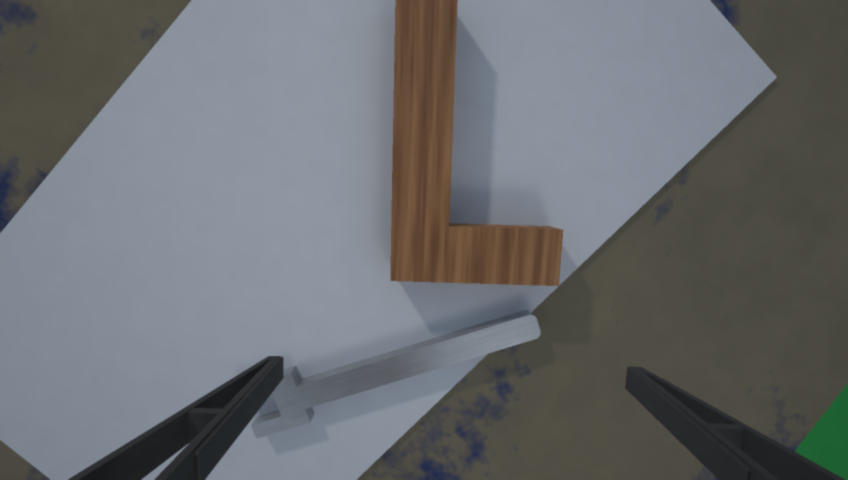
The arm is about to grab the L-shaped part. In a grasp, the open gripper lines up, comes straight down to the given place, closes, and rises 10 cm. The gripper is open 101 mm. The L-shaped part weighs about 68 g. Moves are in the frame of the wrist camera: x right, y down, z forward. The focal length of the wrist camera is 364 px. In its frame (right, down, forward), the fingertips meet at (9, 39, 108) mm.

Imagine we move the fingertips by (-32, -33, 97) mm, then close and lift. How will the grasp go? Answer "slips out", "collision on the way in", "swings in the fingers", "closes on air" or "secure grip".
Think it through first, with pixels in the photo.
Open fingertips: (292, 248) and (472, 253)
Their height above the table: 1 mm
Way in: a finger hits the L-shaped part at (477, 265).
Answer: collision on the way in

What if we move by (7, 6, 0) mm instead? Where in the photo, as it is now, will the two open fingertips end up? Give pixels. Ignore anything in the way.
(308, 388) and (650, 398)

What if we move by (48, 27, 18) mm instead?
(444, 425) and (737, 434)
